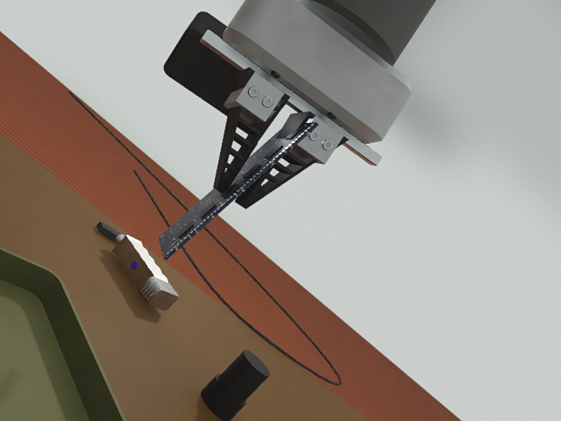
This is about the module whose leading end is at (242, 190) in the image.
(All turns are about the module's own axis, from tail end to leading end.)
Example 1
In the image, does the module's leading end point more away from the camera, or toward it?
toward
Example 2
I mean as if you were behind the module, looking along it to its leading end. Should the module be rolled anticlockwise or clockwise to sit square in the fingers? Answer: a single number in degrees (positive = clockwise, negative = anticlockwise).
+15
